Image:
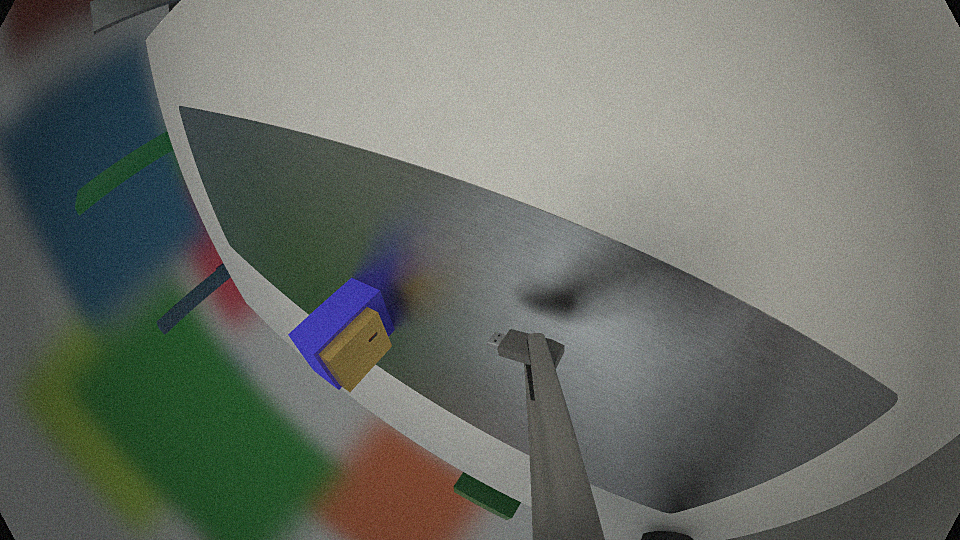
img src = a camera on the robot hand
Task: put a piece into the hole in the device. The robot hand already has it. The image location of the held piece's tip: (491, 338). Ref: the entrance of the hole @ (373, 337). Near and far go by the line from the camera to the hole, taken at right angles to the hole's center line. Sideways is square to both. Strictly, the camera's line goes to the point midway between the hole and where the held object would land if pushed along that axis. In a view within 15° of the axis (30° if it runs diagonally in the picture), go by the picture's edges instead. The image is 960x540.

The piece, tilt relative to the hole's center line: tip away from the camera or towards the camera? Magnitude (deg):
Away, 6 degrees
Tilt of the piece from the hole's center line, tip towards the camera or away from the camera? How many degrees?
Away, 6 degrees
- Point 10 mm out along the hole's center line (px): (383, 343)
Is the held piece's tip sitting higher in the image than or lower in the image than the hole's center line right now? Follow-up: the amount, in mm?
Higher, 27 mm
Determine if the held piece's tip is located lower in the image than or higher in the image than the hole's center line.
Higher
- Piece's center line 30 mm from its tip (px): (551, 355)
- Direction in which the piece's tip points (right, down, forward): [-0.85, -0.16, 0.51]
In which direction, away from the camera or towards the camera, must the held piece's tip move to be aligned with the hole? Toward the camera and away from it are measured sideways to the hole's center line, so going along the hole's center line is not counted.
Away
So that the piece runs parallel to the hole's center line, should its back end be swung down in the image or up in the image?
Down
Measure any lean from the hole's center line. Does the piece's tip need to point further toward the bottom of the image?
No
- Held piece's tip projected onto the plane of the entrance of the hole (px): (363, 283)
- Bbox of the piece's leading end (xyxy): [486, 331, 495, 344]
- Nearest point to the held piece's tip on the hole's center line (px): (487, 394)
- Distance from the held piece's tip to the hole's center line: 41 mm
